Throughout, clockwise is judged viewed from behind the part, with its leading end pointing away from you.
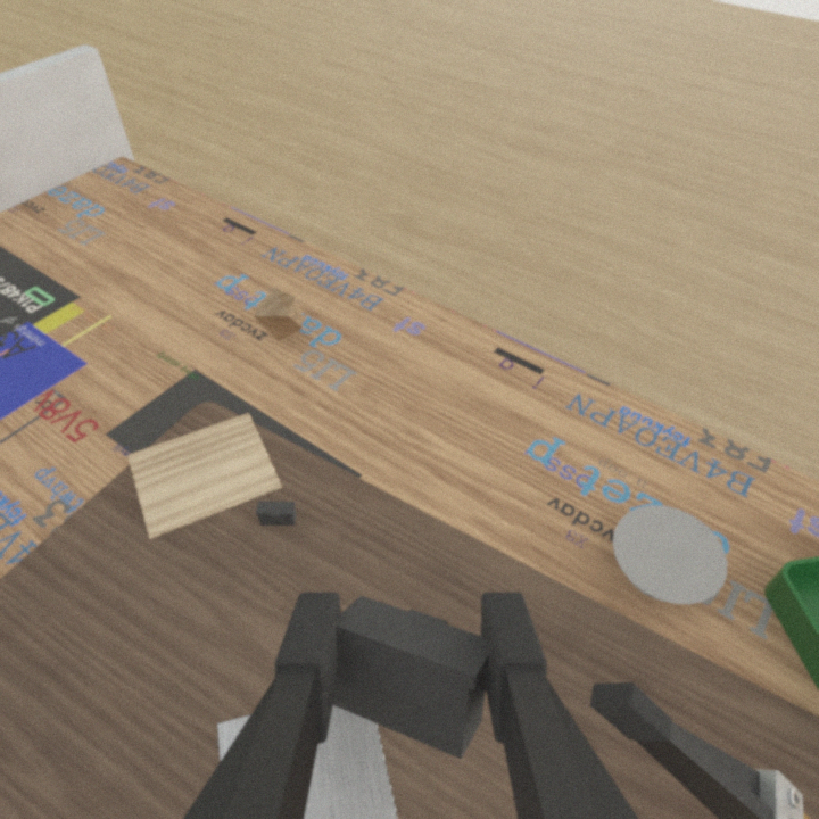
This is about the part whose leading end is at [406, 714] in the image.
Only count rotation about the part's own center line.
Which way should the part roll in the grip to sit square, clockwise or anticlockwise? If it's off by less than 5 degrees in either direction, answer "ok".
anticlockwise
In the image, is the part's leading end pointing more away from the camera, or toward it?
away
